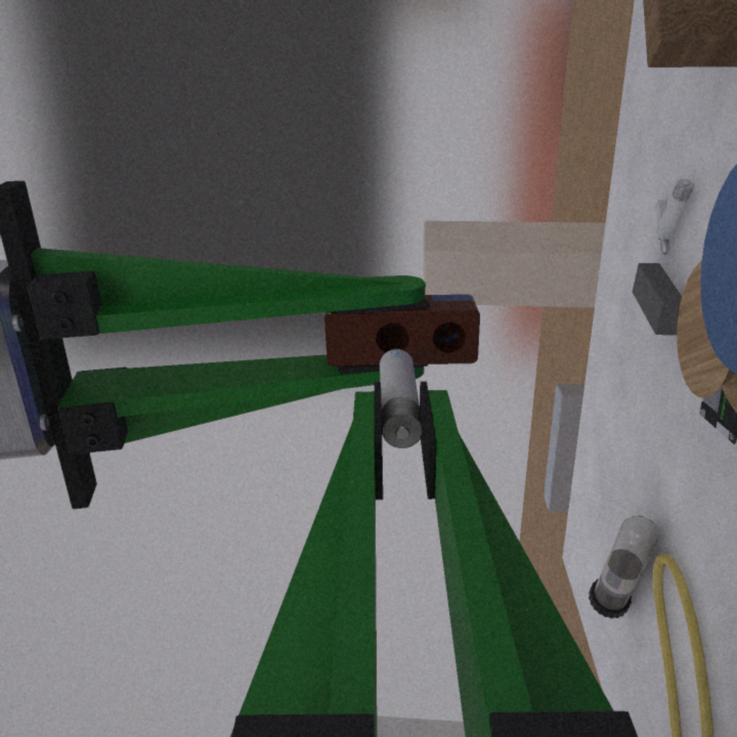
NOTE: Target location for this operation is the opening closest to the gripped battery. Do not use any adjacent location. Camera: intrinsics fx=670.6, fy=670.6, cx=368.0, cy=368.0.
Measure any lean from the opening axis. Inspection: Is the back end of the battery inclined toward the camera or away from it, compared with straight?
The back end is inclined 2° toward the camera.
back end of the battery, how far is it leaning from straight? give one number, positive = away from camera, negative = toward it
-2°
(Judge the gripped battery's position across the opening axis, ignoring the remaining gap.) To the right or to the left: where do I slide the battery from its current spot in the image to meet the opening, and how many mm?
To the left, 0.7 mm
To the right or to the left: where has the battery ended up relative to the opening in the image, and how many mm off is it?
To the right, 0.7 mm
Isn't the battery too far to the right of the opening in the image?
Yes
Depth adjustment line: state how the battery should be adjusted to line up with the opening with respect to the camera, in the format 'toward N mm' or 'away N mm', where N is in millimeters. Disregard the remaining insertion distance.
toward 2.6 mm
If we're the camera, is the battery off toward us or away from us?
away from us
